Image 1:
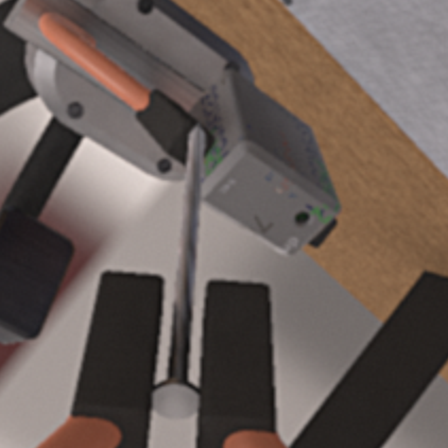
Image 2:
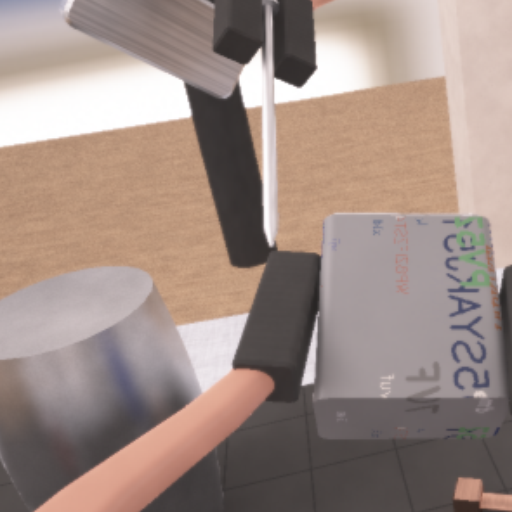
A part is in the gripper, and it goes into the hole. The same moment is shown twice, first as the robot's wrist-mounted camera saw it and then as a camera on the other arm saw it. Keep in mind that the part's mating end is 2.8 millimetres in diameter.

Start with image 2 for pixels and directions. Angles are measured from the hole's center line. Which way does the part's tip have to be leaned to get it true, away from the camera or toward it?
Toward
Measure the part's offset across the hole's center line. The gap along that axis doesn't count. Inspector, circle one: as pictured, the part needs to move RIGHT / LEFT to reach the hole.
Right
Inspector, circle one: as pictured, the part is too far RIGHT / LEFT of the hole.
Left
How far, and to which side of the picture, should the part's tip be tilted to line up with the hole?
6° to the left
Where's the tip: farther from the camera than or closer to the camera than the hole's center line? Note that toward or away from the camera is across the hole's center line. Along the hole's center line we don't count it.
Farther
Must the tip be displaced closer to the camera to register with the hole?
Yes
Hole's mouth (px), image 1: (302, 219)
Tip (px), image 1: (198, 125)
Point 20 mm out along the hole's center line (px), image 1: (321, 281)
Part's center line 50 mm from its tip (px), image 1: (183, 300)
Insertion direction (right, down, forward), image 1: [-0.07, -0.62, 0.78]
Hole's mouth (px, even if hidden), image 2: (447, 242)
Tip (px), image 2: (271, 247)
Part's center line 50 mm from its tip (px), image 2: (267, 59)
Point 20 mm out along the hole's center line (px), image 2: (440, 160)
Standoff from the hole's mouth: 0.21 cm
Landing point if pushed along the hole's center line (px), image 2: (270, 256)
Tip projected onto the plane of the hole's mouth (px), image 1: (197, 120)
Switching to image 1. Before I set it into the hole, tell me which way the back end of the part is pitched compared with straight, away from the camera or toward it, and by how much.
Toward the camera by 3°
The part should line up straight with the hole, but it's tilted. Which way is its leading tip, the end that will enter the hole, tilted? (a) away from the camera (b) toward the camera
a
